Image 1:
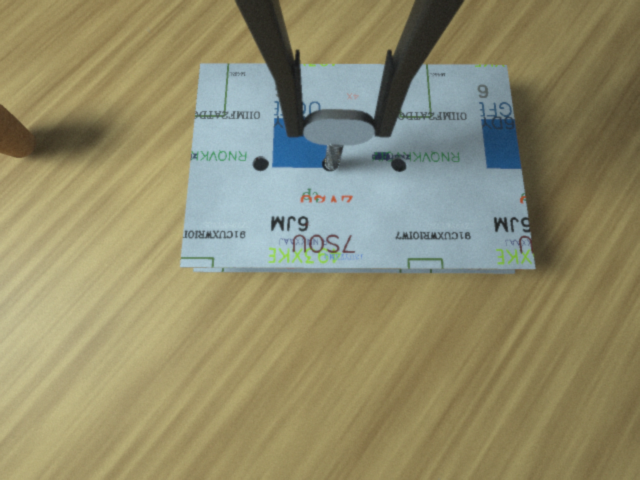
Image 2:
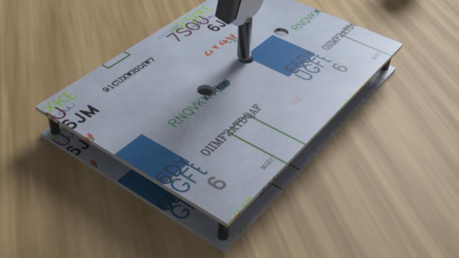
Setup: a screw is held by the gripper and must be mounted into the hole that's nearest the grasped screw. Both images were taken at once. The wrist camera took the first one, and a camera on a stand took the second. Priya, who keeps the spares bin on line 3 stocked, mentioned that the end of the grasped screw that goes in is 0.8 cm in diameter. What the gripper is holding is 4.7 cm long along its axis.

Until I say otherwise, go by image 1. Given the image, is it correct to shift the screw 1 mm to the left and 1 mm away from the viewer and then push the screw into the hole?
No. Swing the screw's back end 3 deg to the left, pivoting on its lower end. Then make that move, and slide it straight in.
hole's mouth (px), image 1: (329, 163)
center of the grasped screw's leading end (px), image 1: (331, 163)
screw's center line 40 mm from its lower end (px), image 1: (339, 123)
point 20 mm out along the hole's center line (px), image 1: (331, 145)
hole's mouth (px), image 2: (245, 59)
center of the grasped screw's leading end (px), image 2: (243, 56)
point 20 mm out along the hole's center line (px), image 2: (248, 29)
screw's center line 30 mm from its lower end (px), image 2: (245, 11)
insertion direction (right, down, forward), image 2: [-0.06, 0.75, 0.66]
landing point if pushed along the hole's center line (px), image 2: (243, 59)
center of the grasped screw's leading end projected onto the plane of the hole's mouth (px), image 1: (331, 165)
